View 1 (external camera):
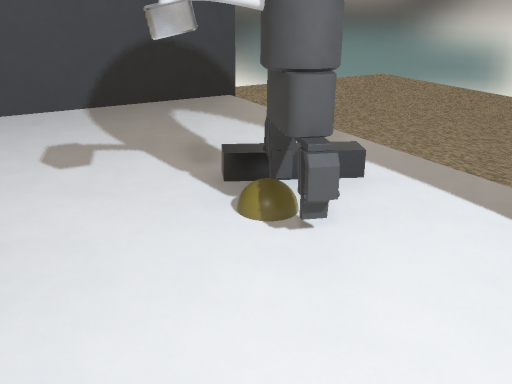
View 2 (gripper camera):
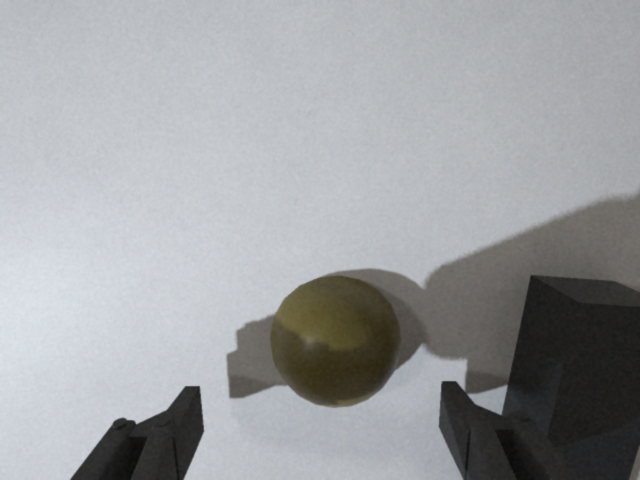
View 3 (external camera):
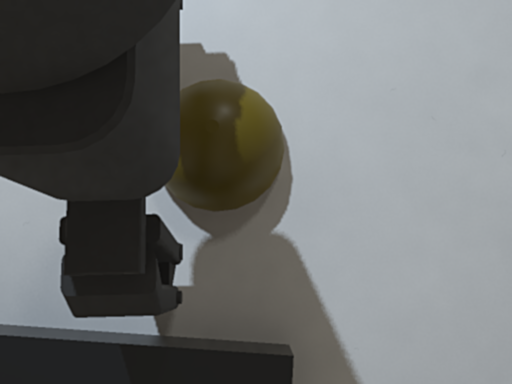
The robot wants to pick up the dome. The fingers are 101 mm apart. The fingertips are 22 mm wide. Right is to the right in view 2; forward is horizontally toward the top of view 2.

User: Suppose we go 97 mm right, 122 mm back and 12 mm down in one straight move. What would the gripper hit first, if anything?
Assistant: The plastic bar
